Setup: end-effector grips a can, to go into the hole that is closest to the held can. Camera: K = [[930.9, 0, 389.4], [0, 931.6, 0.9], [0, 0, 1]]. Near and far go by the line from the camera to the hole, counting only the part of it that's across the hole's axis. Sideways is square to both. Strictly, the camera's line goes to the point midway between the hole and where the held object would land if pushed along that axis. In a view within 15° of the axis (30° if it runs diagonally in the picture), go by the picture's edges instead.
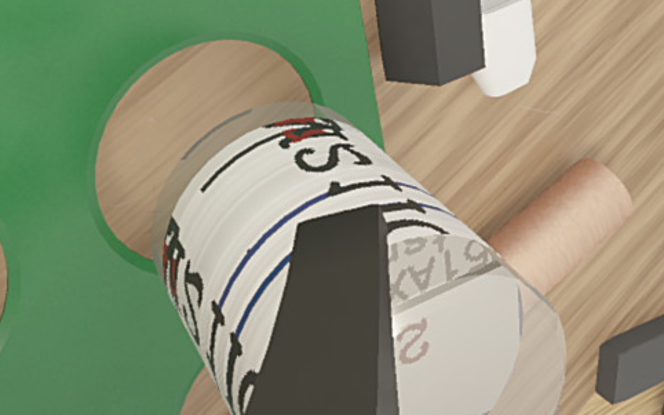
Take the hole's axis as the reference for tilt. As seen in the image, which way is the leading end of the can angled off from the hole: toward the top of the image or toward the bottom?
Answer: top
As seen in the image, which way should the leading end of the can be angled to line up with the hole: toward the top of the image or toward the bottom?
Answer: bottom
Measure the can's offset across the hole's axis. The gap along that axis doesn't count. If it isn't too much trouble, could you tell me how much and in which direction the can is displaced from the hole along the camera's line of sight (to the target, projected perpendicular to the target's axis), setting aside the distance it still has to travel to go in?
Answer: 1.8 mm away from the camera
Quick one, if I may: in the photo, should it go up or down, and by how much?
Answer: Up, 1.1 mm
